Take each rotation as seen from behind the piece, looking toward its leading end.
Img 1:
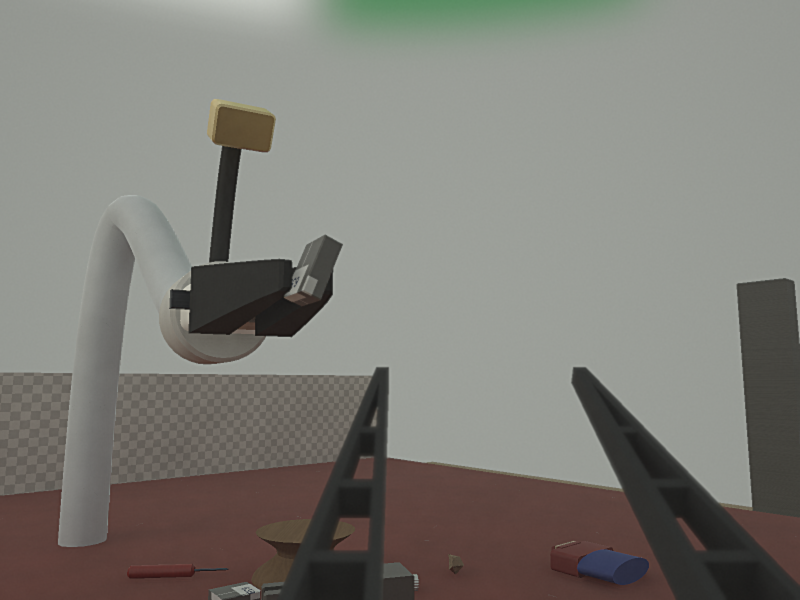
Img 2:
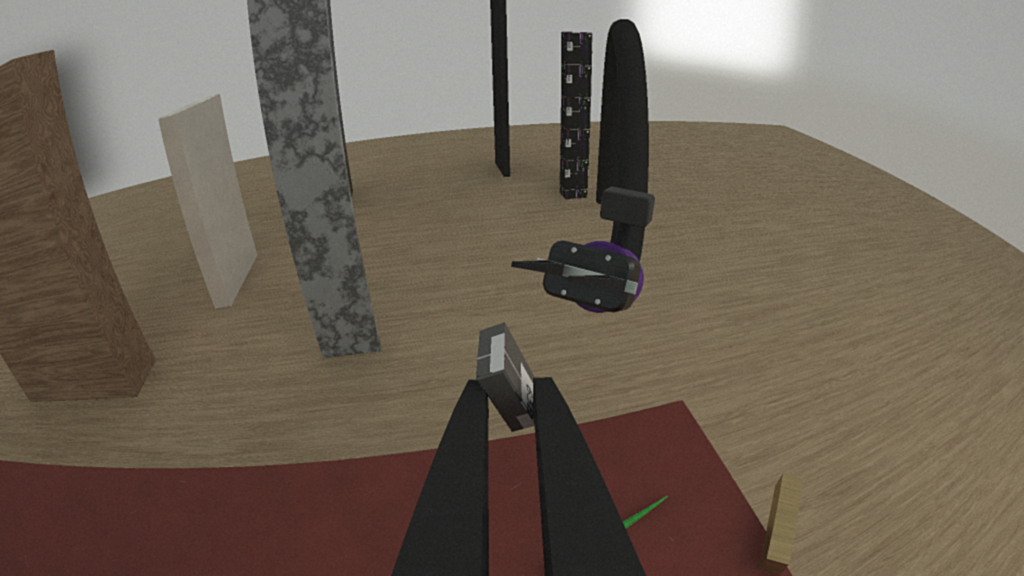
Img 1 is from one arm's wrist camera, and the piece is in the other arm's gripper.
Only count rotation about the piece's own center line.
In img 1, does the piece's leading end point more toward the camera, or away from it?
toward
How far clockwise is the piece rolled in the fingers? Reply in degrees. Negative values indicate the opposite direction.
-22
